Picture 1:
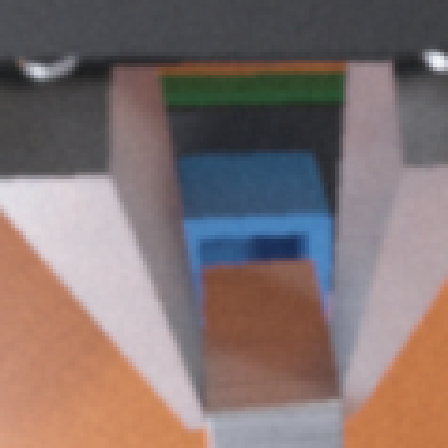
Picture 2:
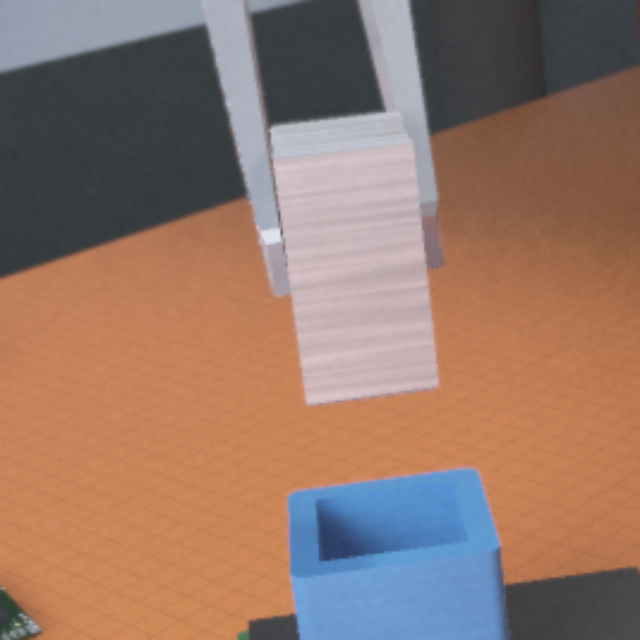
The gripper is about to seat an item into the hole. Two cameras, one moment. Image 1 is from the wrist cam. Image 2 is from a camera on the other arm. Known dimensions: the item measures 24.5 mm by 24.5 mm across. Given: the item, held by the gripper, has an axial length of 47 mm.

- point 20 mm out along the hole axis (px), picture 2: (377, 422)
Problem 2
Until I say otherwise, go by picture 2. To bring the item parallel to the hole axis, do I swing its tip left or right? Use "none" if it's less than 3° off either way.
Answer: none
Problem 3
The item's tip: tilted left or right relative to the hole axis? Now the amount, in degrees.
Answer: 0°
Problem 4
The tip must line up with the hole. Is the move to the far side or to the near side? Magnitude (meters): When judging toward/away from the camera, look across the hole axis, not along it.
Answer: 0.0106 m to the near side
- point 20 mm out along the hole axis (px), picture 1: (261, 329)
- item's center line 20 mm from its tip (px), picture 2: (356, 275)
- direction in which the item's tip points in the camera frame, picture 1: [-0.16, -0.61, 0.78]
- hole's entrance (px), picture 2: (389, 519)
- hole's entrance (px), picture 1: (255, 282)
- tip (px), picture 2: (368, 375)
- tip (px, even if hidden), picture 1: (260, 306)
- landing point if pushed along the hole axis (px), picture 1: (252, 246)
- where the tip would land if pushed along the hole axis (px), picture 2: (383, 496)
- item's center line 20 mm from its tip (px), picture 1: (267, 363)
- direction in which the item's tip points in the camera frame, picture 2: [0.10, 0.93, 0.35]
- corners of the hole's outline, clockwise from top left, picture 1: (196, 238), (309, 233), (309, 321), (204, 328)
